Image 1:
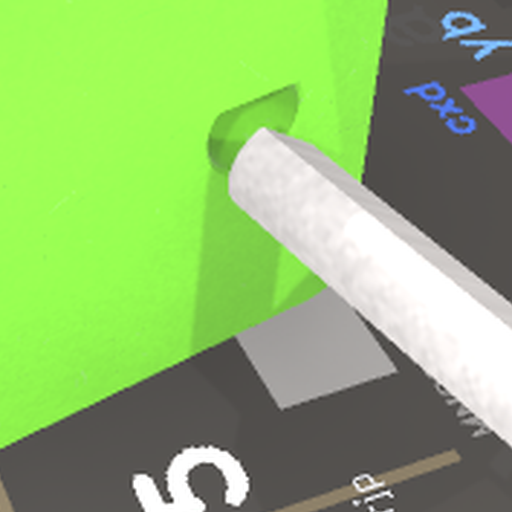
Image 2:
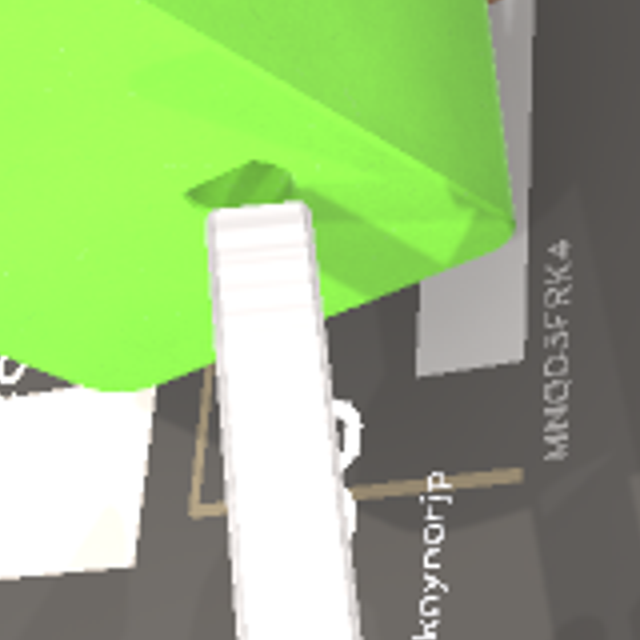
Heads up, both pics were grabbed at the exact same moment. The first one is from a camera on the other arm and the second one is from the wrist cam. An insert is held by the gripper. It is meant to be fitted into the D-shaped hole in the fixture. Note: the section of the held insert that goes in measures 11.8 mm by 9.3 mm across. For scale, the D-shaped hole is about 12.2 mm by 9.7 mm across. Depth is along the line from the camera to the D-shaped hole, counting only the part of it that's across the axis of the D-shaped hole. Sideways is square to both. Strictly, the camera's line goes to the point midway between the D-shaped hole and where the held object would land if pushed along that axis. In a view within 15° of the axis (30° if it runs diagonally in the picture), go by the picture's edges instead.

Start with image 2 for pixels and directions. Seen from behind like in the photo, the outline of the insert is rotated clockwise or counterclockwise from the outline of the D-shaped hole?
clockwise
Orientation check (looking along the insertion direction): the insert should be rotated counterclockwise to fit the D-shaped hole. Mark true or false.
True
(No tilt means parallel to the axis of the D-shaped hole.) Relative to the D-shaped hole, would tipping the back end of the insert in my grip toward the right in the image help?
No
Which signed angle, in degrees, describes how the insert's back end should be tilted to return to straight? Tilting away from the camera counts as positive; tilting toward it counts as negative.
+2.2°
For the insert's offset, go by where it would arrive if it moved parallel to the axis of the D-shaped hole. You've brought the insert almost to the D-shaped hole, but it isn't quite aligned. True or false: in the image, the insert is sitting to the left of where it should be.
False
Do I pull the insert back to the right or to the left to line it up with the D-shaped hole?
left
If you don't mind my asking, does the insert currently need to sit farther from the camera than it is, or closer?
closer
